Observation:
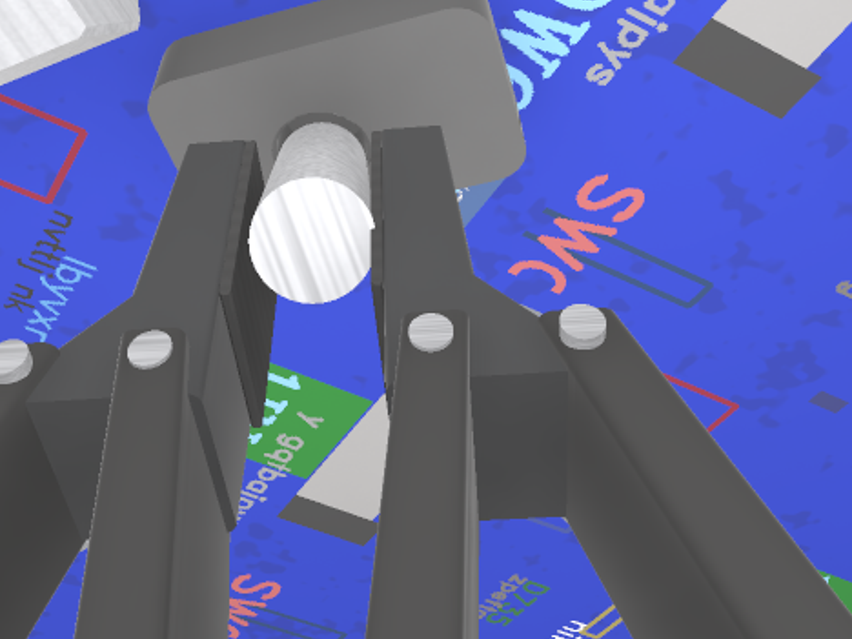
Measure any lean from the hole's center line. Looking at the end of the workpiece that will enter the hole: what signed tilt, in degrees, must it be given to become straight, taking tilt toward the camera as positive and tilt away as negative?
29.3°
